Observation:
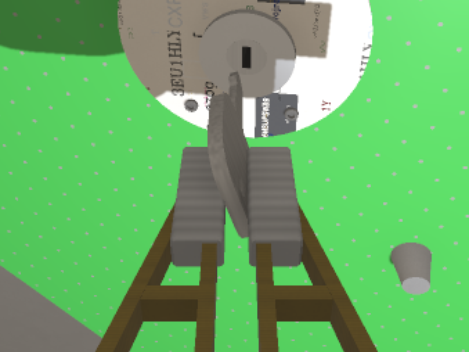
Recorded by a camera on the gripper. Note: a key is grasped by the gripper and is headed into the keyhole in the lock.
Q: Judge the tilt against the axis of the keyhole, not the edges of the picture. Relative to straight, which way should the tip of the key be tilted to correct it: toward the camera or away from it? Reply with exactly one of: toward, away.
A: toward
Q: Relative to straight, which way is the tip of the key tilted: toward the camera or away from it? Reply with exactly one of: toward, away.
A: away
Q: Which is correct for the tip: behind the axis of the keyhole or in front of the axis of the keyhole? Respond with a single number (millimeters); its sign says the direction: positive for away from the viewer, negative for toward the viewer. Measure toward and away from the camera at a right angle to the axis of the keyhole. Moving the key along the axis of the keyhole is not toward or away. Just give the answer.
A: -3.2
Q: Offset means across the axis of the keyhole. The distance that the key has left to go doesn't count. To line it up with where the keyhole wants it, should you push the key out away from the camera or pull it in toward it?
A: Push out
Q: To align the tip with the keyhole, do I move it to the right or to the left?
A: Right
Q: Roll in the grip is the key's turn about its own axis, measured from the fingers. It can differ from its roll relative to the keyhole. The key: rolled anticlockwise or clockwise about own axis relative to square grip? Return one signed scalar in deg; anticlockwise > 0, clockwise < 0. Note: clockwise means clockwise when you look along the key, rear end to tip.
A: +17
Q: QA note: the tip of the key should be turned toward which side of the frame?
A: Right
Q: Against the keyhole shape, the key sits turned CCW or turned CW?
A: CCW
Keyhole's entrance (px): (246, 57)
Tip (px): (235, 75)
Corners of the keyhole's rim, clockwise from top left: (241, 46), (251, 46), (250, 68), (241, 67)
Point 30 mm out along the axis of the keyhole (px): (232, 112)
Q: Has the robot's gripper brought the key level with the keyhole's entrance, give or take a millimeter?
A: No
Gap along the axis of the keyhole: 16.6 mm
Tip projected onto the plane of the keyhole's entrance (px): (242, 47)
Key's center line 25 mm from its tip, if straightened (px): (220, 127)
